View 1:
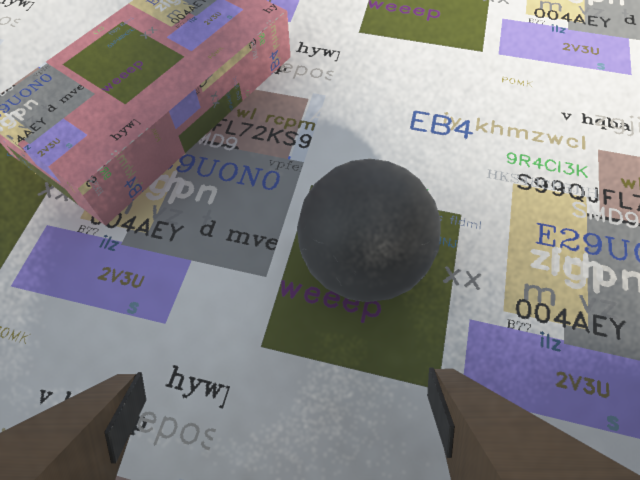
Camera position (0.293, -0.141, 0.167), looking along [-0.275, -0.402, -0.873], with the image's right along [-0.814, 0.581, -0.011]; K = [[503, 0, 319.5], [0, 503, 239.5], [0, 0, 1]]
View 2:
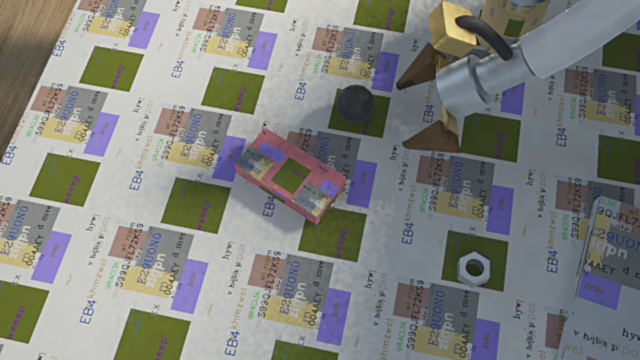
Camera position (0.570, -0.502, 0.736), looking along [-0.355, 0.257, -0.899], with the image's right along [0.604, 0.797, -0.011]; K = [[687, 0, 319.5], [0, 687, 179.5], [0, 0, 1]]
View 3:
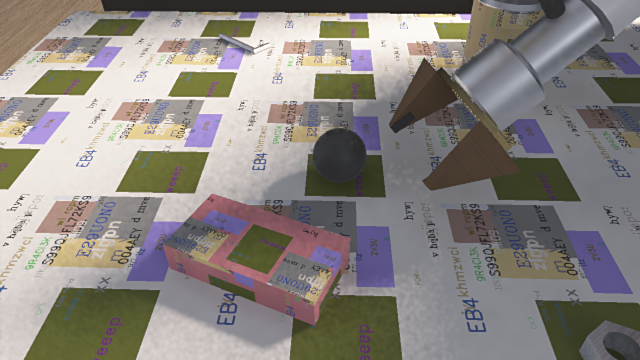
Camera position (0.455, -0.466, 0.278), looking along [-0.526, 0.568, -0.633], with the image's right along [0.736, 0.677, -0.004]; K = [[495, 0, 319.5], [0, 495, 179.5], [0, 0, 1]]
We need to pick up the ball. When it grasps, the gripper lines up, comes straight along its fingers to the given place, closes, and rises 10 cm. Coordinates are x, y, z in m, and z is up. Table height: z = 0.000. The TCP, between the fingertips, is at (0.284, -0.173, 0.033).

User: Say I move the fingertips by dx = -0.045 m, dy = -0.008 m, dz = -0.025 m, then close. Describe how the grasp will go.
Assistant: A finger catches its edge, and pushes it aside.

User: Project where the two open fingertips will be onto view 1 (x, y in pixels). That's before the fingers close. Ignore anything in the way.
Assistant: (277, 304) and (498, 300)

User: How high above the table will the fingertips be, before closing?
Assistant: 0.008 m
